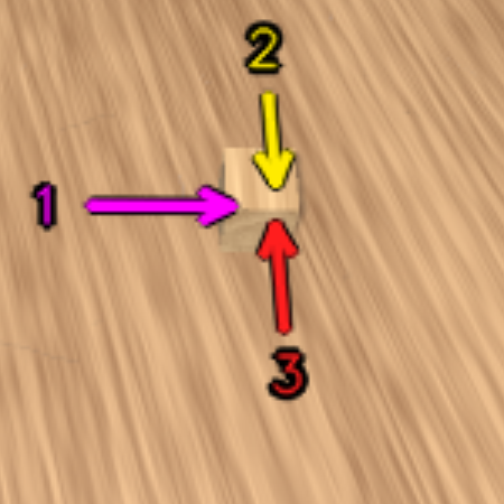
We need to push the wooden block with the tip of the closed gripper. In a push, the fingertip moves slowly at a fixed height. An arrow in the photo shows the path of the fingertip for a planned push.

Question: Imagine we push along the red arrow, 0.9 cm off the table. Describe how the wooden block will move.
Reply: It slides, and turns counterclockwise by about 20° (seen from above).
